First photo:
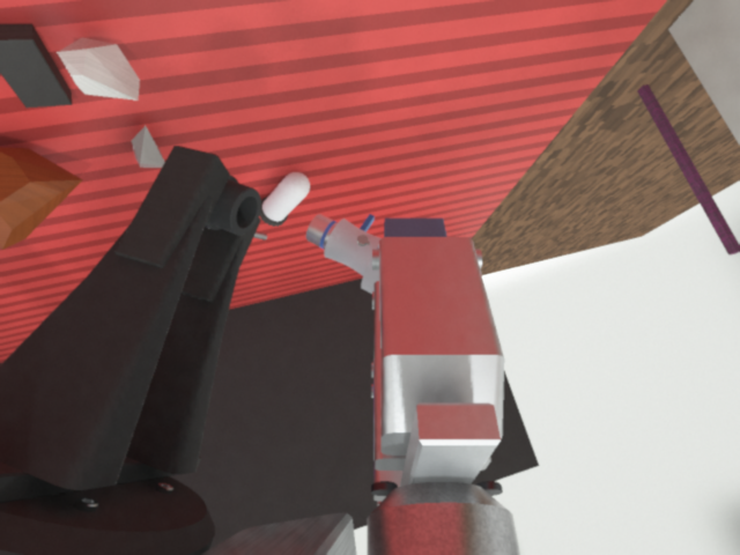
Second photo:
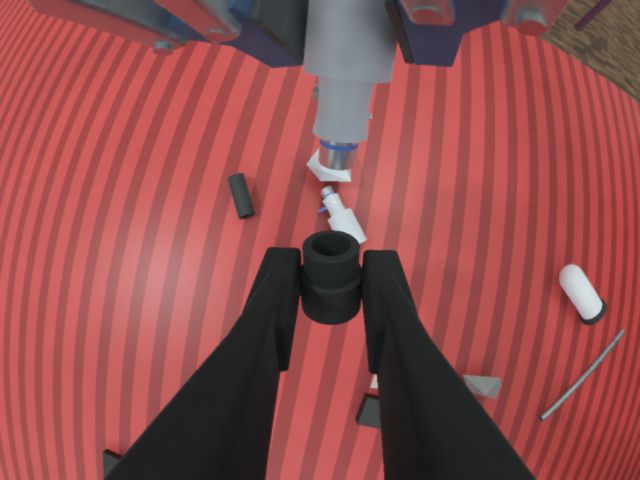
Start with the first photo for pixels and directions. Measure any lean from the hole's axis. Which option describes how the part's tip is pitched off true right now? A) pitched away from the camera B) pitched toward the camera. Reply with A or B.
B
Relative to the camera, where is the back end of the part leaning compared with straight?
Away from the camera
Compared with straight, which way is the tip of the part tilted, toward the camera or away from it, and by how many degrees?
Toward the camera, 4°
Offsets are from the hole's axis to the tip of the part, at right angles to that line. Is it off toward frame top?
Yes
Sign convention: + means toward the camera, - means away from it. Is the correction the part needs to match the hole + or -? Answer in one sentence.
The correction is +.
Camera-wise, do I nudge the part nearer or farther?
nearer
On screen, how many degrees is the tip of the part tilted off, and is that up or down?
6°, up
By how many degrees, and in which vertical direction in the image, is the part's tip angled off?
6° up
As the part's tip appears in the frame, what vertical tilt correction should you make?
Tip tilted down
